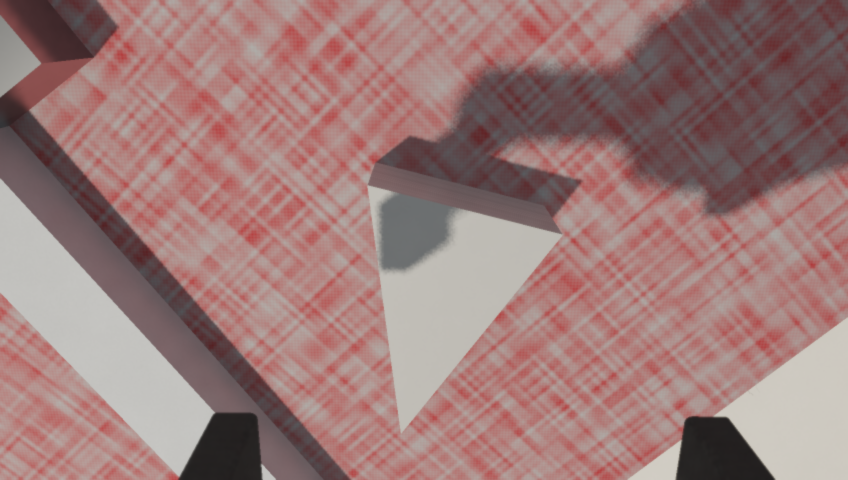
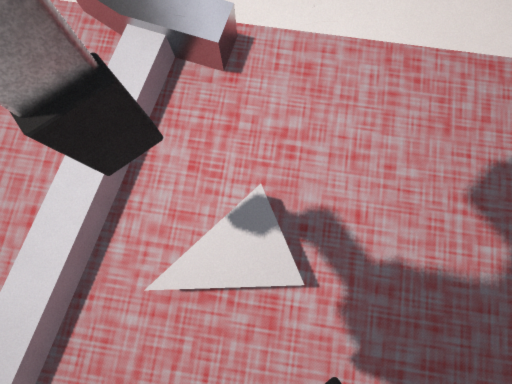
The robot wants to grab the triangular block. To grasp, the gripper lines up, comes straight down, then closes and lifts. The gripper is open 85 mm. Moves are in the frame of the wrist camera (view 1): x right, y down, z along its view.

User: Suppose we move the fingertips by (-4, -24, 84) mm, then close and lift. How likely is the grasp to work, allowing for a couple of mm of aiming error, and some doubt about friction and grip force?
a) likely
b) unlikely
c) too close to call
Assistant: a

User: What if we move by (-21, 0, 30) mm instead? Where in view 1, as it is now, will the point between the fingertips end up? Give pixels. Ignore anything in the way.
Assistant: (378, 417)

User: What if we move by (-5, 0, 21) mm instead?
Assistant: (444, 428)

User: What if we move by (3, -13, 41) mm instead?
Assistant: (470, 358)
